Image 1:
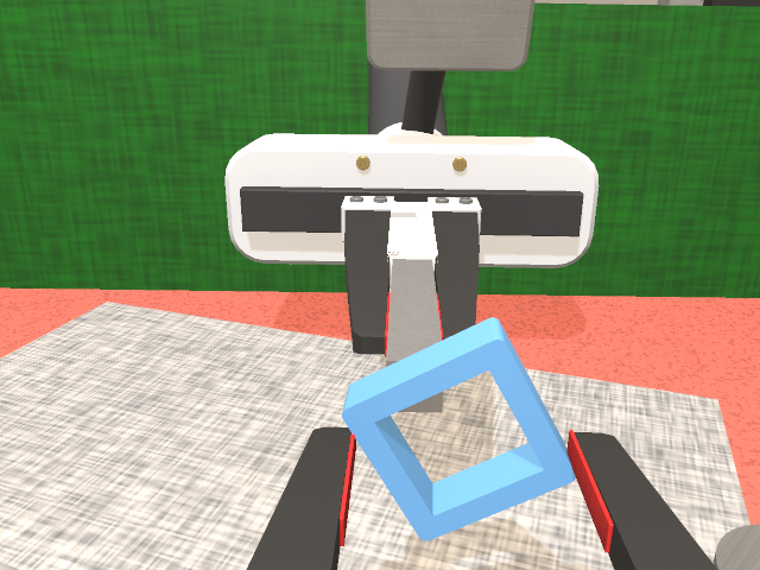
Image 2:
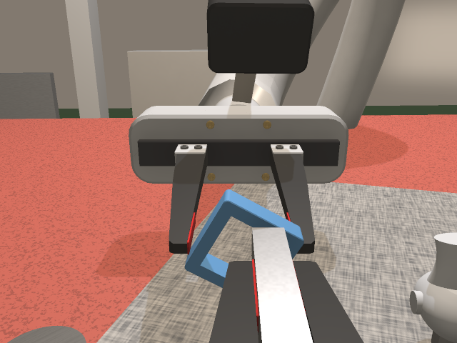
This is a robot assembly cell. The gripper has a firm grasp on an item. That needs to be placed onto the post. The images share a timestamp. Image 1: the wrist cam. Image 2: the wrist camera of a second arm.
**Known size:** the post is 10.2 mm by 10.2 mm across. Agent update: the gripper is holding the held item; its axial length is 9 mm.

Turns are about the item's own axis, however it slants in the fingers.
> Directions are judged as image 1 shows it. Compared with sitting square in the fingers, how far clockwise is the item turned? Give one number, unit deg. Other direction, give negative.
-29
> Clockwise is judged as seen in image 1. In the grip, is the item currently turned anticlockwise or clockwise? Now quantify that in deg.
Anticlockwise, 29 degrees
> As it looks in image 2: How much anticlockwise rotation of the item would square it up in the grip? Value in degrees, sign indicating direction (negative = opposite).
29
